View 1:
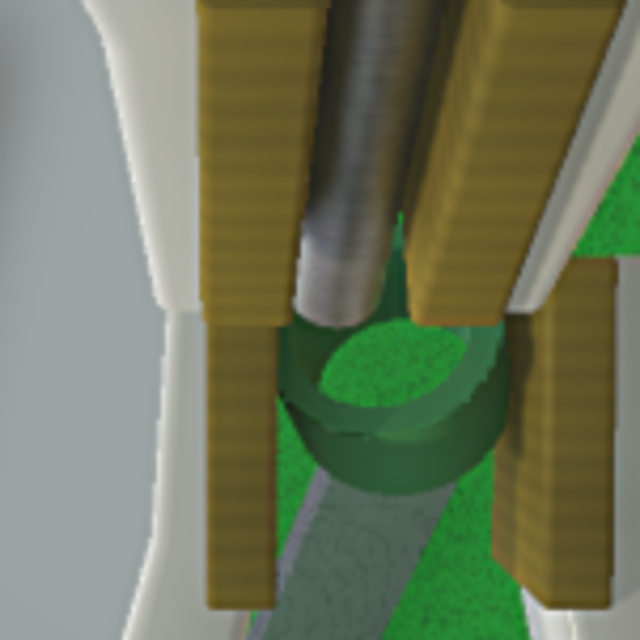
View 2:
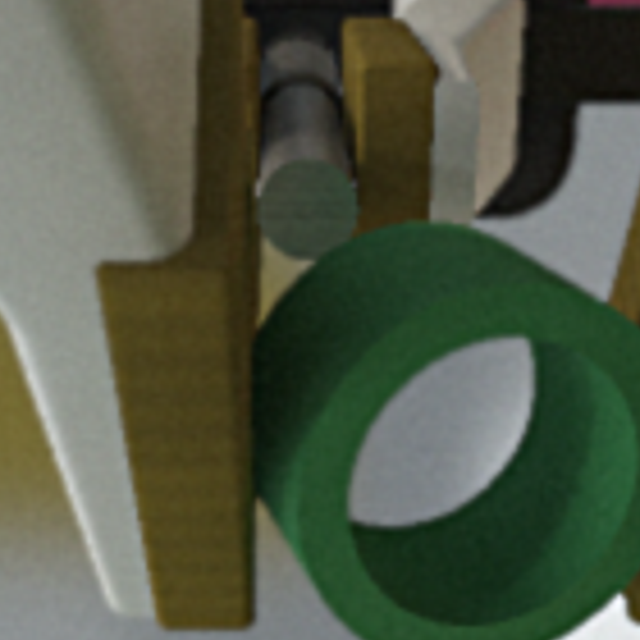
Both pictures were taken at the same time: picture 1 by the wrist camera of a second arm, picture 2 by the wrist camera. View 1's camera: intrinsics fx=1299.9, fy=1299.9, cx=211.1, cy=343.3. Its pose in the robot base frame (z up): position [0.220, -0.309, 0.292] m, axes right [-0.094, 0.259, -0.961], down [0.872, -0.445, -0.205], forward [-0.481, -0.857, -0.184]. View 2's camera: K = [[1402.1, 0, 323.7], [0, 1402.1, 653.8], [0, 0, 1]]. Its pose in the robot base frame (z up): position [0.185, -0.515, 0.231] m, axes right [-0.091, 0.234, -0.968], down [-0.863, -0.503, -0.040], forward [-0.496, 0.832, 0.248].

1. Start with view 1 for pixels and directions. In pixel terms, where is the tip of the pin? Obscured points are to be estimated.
(334, 286)
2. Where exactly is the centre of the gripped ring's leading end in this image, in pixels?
(379, 324)
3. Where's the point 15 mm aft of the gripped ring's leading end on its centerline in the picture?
(398, 387)
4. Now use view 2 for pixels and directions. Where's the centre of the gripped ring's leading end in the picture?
(409, 402)
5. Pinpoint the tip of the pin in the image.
(307, 210)
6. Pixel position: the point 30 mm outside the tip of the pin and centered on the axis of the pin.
(315, 314)
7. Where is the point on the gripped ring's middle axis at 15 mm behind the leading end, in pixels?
(488, 481)
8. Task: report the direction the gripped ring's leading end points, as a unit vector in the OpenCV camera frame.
[-0.28, -0.48, 0.83]
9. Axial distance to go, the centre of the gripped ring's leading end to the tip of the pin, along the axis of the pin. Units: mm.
22.0 mm
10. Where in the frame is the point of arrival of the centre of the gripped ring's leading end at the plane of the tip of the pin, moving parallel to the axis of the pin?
(389, 314)
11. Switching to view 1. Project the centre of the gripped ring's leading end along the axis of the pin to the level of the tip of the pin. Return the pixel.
(407, 204)
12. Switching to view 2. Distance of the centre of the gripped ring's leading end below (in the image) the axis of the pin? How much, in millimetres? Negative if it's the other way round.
8.7
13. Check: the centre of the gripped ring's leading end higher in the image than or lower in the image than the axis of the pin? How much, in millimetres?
lower, 8.7 mm
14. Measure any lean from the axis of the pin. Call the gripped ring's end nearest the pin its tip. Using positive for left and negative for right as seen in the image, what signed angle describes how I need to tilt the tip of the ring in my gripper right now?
-15°
